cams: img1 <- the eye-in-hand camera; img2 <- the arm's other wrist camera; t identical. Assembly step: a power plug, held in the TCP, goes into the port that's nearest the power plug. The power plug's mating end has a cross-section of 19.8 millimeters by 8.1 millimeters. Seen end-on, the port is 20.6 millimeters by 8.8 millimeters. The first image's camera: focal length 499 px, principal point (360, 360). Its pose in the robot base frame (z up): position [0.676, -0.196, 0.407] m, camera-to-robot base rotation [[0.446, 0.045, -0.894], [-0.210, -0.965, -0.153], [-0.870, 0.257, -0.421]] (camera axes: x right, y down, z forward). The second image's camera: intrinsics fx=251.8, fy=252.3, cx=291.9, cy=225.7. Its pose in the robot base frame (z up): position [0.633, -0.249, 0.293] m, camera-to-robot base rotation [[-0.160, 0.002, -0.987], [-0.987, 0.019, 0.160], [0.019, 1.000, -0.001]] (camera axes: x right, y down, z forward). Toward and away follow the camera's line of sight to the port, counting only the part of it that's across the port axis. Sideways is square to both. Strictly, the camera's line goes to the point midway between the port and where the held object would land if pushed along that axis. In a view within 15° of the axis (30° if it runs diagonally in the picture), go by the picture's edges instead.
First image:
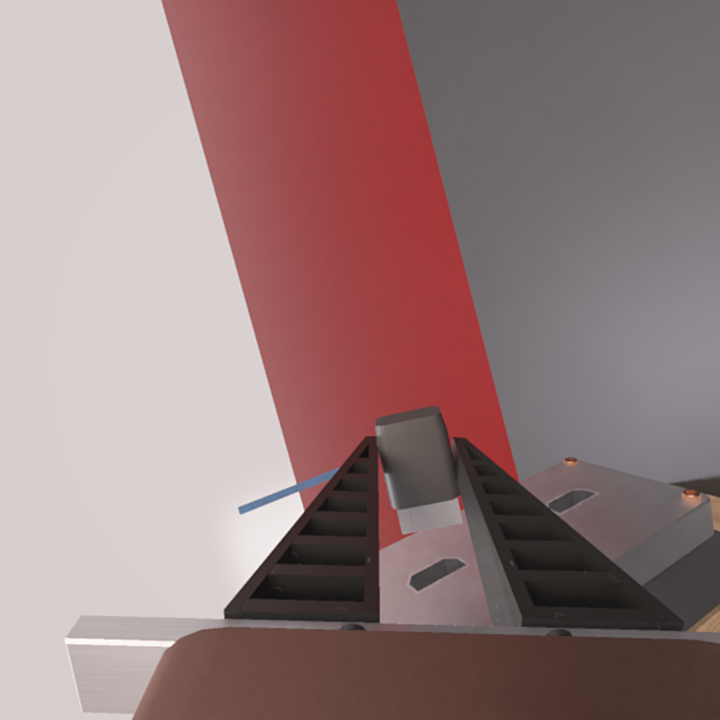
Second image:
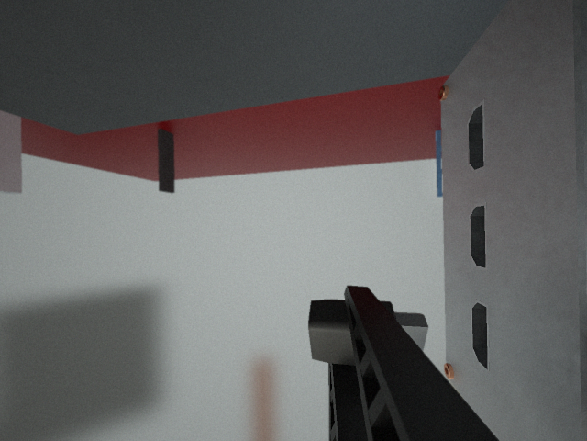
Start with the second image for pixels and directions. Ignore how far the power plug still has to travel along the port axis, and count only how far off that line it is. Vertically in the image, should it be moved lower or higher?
Higher
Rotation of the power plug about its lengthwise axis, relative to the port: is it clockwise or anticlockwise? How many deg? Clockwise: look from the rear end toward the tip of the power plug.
Clockwise, 29.9°
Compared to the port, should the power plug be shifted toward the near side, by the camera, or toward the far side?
Toward the far side, 4 mm.
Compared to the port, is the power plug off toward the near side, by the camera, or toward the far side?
Toward the near side, 4 mm.
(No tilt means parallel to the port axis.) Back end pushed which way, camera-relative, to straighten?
Toward the camera.
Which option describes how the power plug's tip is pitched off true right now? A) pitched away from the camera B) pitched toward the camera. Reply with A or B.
B
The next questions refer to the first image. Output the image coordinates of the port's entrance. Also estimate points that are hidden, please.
(435, 572)
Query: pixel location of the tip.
(431, 523)
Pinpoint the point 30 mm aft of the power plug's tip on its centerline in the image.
(412, 437)
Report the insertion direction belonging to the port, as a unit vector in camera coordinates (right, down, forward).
[0.21, 0.97, 0.15]
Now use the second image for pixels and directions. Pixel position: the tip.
(421, 336)
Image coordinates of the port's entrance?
(479, 332)
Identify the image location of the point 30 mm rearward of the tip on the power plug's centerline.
(331, 331)
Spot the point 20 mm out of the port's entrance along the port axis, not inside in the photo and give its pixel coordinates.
(417, 330)
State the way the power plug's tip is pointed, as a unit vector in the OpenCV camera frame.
[0.98, -0.02, -0.20]
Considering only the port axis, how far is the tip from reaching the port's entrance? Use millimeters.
21 mm
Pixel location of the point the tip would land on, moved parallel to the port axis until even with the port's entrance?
(488, 340)
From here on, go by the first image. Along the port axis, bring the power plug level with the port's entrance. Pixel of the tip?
(442, 578)
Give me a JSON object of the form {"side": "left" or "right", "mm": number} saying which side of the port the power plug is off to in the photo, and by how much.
{"side": "right", "mm": 2}
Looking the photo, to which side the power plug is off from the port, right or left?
Right
